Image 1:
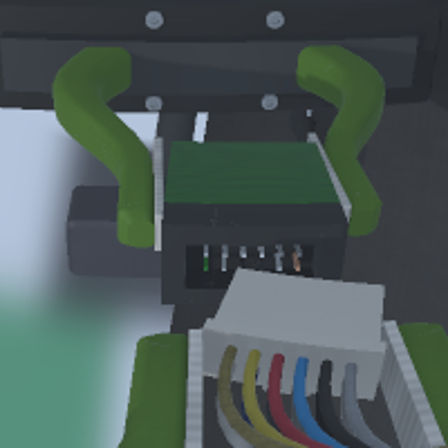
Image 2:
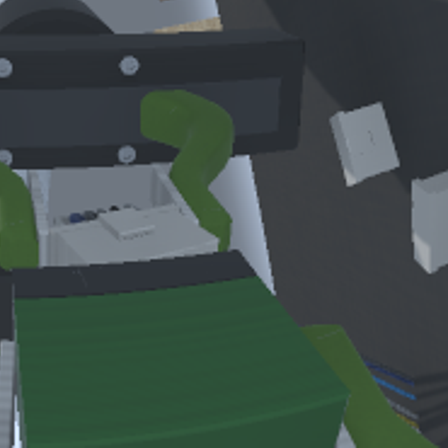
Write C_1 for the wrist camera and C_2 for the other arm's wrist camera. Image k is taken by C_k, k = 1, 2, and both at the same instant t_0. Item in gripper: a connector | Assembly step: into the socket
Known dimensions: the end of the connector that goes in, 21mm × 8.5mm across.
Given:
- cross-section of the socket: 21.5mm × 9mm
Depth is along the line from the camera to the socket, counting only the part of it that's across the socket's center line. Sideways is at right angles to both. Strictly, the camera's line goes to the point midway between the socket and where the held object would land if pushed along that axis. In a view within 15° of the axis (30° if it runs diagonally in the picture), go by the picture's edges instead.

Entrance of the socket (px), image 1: [253, 268]
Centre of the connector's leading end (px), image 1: [307, 299]
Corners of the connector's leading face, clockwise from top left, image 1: [238, 266], [384, 284], [375, 327], [235, 309]
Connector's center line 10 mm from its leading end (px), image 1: [296, 342]
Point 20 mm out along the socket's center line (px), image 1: [262, 351]
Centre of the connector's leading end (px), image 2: [158, 279]
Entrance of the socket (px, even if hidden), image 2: [125, 313]
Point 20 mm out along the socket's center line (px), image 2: [101, 245]
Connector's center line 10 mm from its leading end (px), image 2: [127, 252]
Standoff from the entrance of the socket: 10.8 mm
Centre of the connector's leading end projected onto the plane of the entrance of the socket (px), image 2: [177, 318]
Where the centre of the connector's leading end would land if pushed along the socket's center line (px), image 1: [298, 258]

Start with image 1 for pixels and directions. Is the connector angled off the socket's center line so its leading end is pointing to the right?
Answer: Yes

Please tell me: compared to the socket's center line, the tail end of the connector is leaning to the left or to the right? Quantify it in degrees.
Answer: Left, 16°

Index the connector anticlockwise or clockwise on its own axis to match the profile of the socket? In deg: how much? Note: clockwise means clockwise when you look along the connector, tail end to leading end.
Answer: 0°

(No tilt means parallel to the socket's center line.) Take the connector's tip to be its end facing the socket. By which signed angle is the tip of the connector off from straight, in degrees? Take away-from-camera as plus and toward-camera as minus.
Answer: +4°

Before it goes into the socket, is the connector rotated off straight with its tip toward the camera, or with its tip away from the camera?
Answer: It's rotated with its tip away from the camera.

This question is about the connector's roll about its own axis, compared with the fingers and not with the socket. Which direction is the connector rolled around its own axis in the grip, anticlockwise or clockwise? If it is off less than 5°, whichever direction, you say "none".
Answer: none

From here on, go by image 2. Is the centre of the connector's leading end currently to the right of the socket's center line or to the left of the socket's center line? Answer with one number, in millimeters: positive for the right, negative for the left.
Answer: 6.0

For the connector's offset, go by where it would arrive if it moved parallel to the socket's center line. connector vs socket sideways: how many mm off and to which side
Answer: 6.0 mm, right

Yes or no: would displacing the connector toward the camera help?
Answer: Yes
